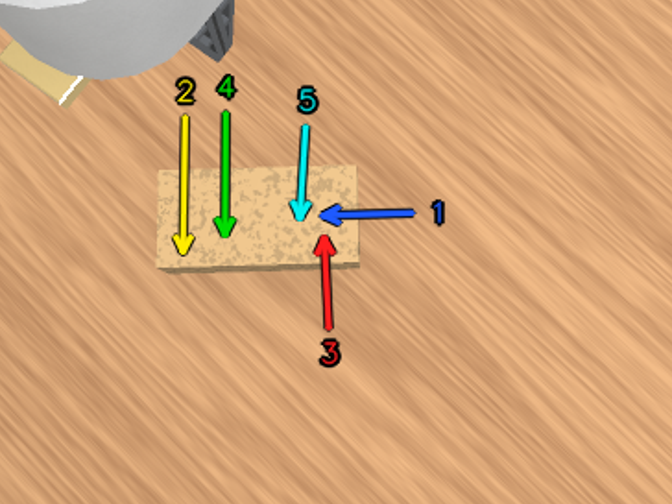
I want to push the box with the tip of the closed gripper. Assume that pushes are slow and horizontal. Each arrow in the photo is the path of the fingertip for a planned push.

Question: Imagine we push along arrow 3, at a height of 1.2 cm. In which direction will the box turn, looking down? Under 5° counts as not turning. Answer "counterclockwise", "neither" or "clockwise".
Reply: counterclockwise
